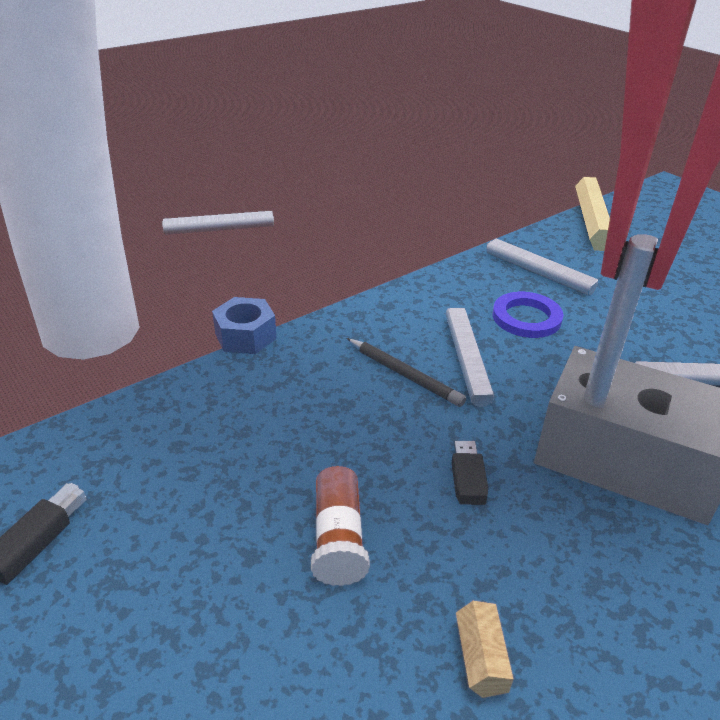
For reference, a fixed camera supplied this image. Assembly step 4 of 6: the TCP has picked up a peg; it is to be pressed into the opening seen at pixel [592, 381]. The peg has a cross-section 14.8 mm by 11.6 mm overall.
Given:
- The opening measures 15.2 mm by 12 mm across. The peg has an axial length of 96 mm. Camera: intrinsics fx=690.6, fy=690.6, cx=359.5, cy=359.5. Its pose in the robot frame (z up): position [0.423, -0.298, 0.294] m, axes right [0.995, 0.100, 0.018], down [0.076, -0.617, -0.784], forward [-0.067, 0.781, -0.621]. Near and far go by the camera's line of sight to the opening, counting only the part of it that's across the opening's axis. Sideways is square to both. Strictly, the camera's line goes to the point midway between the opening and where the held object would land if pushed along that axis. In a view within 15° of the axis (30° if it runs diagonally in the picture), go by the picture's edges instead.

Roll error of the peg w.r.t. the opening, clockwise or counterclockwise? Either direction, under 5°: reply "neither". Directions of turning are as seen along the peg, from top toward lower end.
neither
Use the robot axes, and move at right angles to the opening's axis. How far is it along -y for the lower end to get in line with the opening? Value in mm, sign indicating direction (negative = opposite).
-17.0
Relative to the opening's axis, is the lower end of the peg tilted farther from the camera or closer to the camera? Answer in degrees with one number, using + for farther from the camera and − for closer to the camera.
1
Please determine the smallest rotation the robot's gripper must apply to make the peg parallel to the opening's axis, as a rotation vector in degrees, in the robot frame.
[-1, 0, 0]
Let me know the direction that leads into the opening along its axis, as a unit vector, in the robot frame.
[0.00, 0.00, -1.00]
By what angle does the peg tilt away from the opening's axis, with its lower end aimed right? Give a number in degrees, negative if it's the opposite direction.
0
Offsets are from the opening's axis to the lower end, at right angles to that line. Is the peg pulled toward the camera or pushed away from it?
pulled
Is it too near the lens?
Yes
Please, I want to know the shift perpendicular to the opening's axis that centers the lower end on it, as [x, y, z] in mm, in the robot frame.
[0.4, 17.0, 0.0]
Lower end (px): [597, 399]
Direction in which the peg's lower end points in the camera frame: [-0.01, 0.78, 0.63]
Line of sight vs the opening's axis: 53°
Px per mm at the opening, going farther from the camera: 1.1
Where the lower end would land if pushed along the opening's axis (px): [596, 401]
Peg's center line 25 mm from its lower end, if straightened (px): [608, 363]
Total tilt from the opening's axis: 1°
